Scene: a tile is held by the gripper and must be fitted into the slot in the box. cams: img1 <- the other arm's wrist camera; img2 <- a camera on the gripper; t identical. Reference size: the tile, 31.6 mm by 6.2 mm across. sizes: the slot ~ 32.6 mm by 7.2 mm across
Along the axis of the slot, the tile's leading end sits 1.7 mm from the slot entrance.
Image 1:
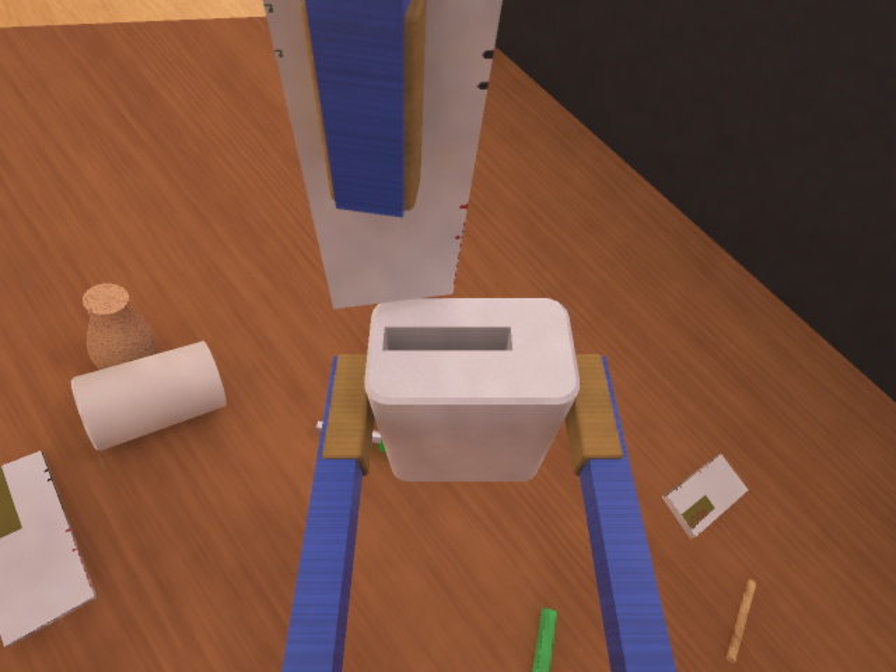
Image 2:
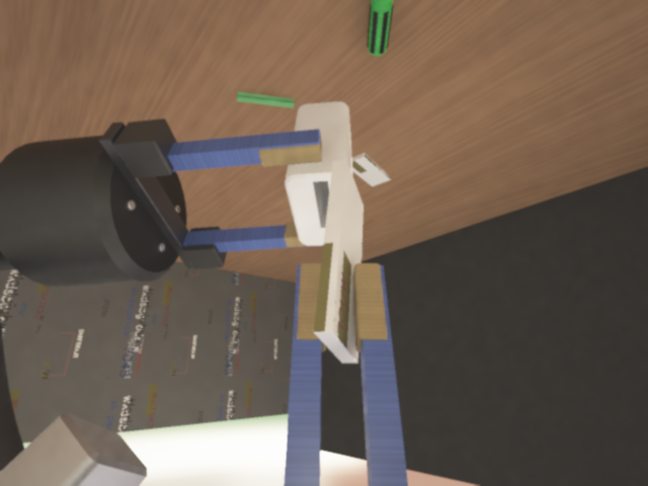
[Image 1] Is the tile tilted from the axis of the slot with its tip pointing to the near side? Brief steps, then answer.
If it were straight, the tile would be seen about 38° from end-on
It's seen about 34° from end-on
Its rear end leans 38 - 34 = 4° to the near side, so its tip points to the far side
=> No

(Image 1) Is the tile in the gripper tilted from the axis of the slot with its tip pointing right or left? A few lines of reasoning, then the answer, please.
Tip at [392, 292]
20 mm back along its center line: [391, 243]
If it were straight, that would be at [384, 239]
The difference has a component of 6.9 px right
At about 4.34 px/mm, that's 6.9 / 4.34 = 1.6 mm
Its rear end leans asin(1.6 / 20) = 5° that way, so its tip points left
=> Left

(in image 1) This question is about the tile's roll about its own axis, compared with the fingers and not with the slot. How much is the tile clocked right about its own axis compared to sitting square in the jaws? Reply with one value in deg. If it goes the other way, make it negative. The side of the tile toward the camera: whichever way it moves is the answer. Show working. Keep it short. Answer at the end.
Across its tip, its midline runs from [332, 299] to [450, 285]
Square in the fingers, that would run from [334, 283] to [451, 300]
So it's rolled about 19° right
=> +19

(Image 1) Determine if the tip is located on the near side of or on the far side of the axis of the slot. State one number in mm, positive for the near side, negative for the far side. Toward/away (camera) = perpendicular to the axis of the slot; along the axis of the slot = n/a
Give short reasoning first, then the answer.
Image 1: tip at [392, 292], slot at [447, 338]
Image 2: tip at [349, 184], slot at [324, 206]
Let g be the gap along the axis, d the offset away from image 1's camera, and s the offset to the right in image 1
s ≈ -13.1 mm
In image 1 it looks 12.4 mm out along the axis: 0.53 g + 0.84 d + 0.09 s = 12.4
In image 2 it looks -10.6 mm out along the axis: 0.7 g - 0.18 d + 0.69 s = -10.6
Solving: g = 1.7 mm, d = 15.1 mm
=> -15.1

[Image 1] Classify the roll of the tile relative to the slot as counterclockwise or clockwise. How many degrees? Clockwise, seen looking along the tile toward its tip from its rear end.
Counterclockwise, 12°

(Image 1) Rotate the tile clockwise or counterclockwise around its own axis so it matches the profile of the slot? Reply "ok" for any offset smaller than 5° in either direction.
Clockwise

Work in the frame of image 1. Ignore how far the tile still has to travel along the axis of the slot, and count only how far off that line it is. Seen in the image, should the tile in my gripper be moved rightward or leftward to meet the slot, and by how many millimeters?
Rightward, 13.1 mm
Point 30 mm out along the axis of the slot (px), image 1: [447, 260]
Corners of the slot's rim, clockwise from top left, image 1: [384, 326], [510, 326], [512, 350], [382, 350]
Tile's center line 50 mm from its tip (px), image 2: [342, 279]
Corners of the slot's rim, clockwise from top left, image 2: [312, 181], [327, 180], [334, 227], [320, 228]
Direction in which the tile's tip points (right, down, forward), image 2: [0.09, -0.81, 0.58]
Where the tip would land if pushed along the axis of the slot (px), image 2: [349, 182]
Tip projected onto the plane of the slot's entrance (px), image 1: [393, 296]
